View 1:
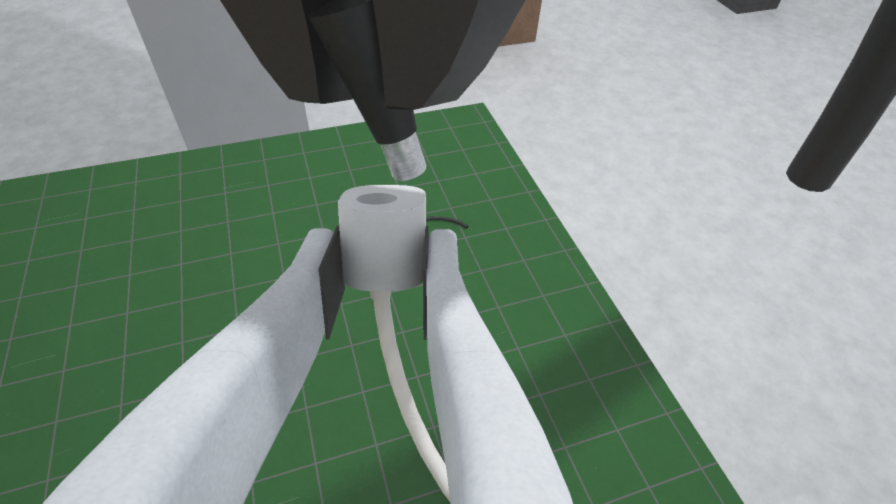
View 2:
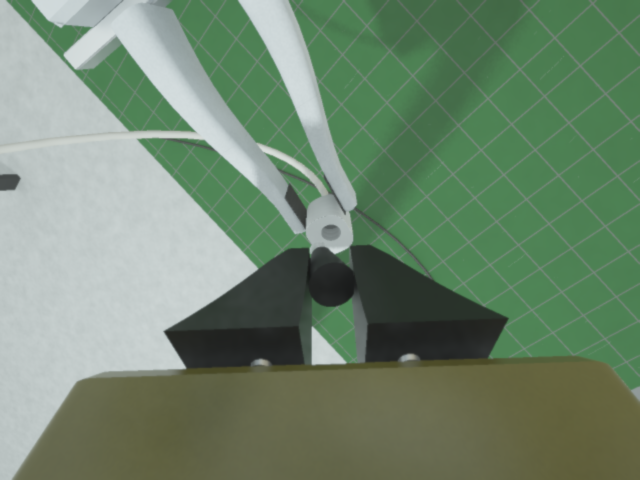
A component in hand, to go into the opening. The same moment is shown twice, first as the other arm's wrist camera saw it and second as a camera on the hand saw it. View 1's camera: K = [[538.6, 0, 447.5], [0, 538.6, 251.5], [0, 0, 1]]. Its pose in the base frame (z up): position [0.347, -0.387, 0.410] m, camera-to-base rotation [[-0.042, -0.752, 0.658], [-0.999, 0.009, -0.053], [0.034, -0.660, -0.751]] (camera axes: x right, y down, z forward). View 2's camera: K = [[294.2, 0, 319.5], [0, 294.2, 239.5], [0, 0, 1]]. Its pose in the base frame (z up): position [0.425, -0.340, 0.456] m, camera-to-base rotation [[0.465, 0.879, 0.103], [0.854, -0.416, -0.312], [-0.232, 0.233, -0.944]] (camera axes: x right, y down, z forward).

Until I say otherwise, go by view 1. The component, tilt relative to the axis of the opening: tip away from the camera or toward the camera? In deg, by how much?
13 deg away

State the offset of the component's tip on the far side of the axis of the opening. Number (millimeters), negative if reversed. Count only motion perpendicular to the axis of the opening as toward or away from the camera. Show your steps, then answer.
View 1: tip at (409,171), opening at (376,198)
View 2: tip at (318,249), opening at (330,232)
Let g be the gap along the axis, d the offset away from view 1's camera, and s the offset to the right in view 1
s ≈ 7.7 mm
In view 1 it looks 5.9 mm out along the axis: 0.96 g + 0.28 d - 0.01 s = 5.9
In view 2 it looks 7.4 mm out along the axis: 0.59 g + 0.7 d + 0.41 s = 7.4
Solving: g = 5.9 mm, d = 1.1 mm
=> +1.1
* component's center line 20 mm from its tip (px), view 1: (380,88)
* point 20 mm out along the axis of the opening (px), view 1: (373,109)
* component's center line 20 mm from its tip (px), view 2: (325,265)
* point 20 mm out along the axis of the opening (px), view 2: (332,261)
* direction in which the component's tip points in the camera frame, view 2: [-0.13, -0.29, 0.95]
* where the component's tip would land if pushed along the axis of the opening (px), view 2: (318,241)
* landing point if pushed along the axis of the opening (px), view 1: (410,196)

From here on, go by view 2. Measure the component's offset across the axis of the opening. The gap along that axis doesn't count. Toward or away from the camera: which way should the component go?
Toward the camera
